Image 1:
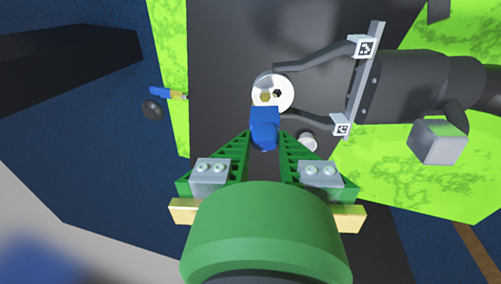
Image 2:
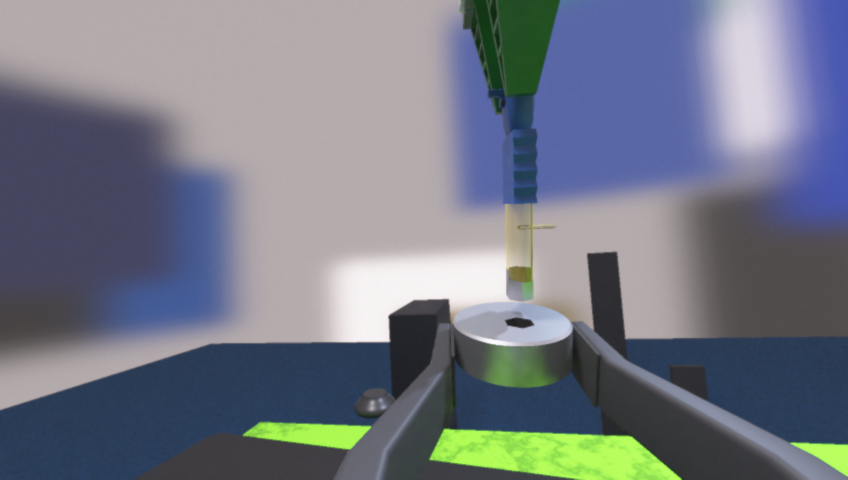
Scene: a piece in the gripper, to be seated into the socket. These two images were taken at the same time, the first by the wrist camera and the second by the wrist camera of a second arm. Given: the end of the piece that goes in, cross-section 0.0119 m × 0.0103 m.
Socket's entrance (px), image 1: (276, 93)
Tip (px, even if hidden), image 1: (265, 92)
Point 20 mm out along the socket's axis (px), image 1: (277, 100)
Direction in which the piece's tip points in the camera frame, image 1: [0.08, -0.59, 0.81]
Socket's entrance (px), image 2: (519, 322)
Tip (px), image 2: (519, 297)
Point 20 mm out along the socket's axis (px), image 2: (518, 273)
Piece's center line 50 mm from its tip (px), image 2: (518, 182)
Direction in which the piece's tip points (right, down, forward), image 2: [0.04, 0.99, 0.11]
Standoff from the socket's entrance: 0.0062 m
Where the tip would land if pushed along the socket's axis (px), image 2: (519, 311)
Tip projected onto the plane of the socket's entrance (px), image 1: (265, 90)

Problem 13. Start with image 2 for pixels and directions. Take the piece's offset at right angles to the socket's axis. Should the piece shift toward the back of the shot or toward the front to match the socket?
Toward the front

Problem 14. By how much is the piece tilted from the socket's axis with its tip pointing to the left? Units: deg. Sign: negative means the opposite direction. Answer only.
0.0

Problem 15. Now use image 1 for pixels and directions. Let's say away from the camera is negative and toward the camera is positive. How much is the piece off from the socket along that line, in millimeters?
+4.0 mm

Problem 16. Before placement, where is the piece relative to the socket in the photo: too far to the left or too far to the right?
It's too far to the left.
